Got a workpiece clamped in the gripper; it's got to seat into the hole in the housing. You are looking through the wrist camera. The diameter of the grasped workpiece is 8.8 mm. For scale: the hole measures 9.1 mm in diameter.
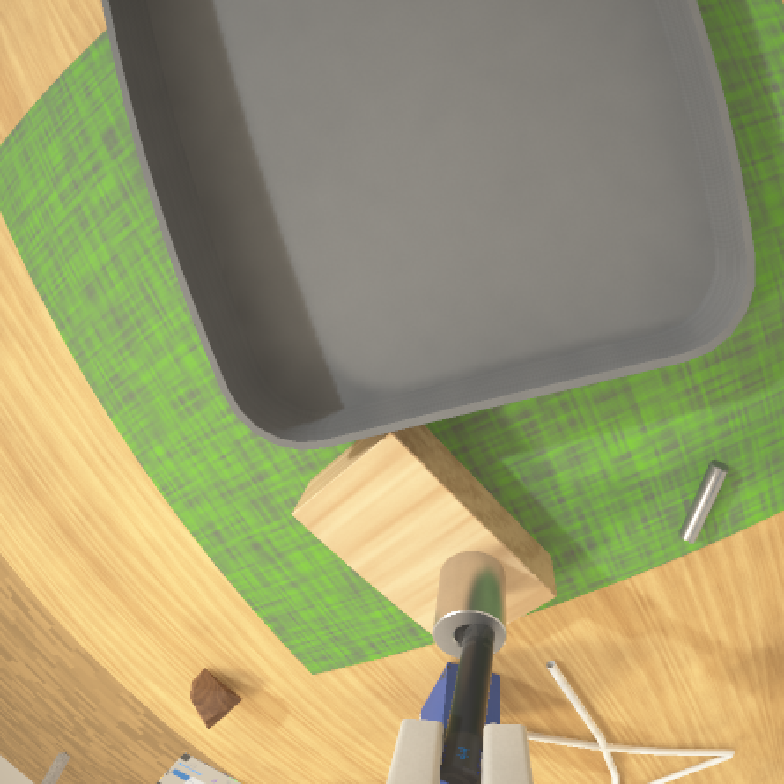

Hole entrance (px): (469, 637)
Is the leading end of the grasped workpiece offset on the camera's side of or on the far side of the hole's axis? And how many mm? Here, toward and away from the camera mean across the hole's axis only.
Camera's side, 2 mm
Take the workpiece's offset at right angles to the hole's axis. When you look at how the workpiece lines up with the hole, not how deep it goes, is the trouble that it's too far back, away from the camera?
No
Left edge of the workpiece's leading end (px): (464, 633)
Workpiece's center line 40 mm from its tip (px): (462, 749)
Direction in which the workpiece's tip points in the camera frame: [0.12, -0.35, 0.93]
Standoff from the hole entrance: 1 mm
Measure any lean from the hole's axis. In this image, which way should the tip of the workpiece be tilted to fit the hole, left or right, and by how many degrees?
Left, 4 degrees
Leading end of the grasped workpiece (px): (479, 635)
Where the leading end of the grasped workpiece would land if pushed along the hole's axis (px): (479, 633)
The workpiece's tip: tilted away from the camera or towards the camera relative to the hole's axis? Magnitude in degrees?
Away, 4°
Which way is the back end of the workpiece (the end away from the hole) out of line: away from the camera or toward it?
Toward it
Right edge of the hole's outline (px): (485, 637)
